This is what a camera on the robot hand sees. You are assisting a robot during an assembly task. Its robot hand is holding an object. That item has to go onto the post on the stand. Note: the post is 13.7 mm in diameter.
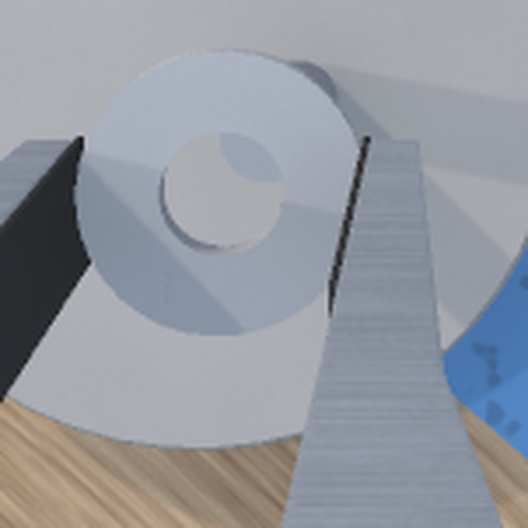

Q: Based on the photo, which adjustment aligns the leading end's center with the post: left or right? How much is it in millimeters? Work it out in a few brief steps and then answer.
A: Leading end at (224, 186), post at (265, 136)
Gap along the axis ≈ 33.9 mm
Pushed straight on, it lands at (268, 136)
Its miss has a component of 2.9 px right
Scale that way ≈ 6.74 px/mm
Offset = 2.9 / 6.74 = 0.4 mm
Answer: Left, 0.4 mm
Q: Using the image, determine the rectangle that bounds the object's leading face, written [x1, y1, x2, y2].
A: [82, 47, 363, 323]
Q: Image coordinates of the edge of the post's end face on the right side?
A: (311, 136)
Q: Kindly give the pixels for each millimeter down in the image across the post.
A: 6.7
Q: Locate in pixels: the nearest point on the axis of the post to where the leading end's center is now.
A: (221, 186)
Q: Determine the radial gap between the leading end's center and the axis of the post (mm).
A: 0.4 mm
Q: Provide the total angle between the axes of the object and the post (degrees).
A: 7°
